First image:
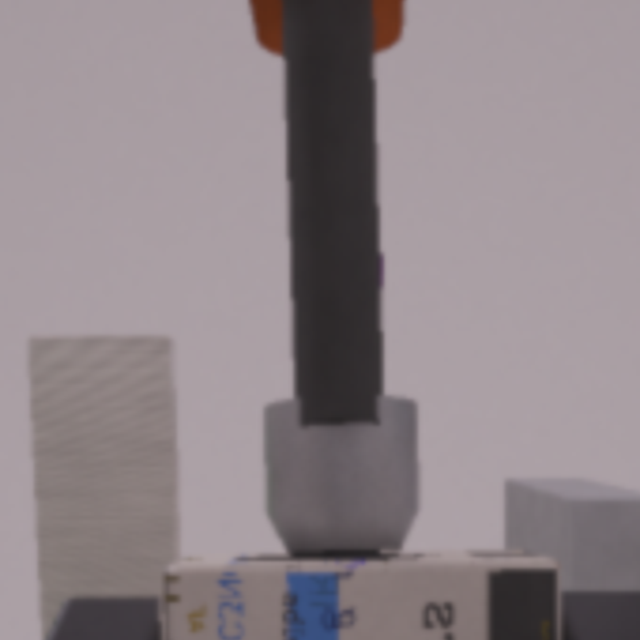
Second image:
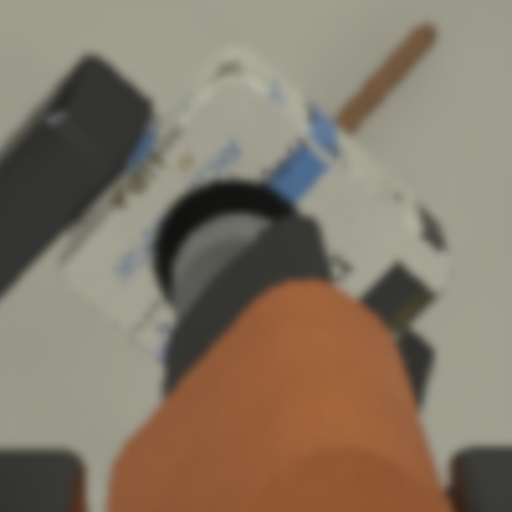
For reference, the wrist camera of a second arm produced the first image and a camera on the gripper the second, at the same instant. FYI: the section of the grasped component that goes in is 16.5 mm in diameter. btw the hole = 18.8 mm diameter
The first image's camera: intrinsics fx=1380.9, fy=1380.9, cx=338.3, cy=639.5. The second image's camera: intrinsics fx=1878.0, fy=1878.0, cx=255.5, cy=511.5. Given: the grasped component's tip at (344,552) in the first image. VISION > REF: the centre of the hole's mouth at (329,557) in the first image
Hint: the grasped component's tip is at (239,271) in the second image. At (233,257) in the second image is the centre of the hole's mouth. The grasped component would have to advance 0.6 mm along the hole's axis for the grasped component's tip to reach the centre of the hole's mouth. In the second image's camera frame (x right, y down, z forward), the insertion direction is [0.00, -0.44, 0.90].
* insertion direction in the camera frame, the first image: [0.01, 1.00, 0.10]
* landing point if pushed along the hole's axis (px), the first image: (344,557)
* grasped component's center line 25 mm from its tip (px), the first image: (337,317)
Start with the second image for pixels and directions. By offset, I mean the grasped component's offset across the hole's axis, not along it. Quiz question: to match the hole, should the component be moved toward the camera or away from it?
Toward it
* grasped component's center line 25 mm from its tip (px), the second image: (244,328)
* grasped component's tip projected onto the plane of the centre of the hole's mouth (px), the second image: (239,270)
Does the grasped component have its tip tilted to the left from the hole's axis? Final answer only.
yes
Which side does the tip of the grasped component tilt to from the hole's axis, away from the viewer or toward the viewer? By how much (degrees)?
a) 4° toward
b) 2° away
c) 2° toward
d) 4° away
d
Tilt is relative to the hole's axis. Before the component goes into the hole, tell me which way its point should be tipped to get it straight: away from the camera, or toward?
Toward
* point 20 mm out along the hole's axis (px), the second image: (230,312)
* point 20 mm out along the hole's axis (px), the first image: (326,369)
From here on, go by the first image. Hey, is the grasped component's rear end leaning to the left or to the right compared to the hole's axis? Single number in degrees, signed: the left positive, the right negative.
1
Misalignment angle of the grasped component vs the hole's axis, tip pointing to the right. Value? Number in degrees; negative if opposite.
1
